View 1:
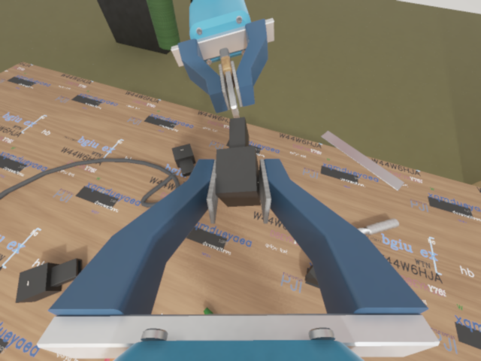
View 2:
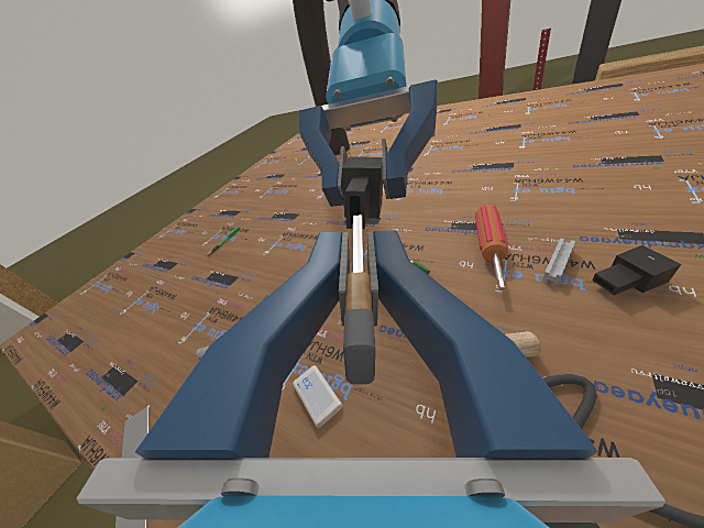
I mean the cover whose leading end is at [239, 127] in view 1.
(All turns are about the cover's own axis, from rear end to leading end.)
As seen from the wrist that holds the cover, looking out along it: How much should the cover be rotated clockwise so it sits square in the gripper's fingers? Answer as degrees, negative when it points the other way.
10
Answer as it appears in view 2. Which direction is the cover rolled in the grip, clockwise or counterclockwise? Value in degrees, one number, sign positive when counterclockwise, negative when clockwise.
-10
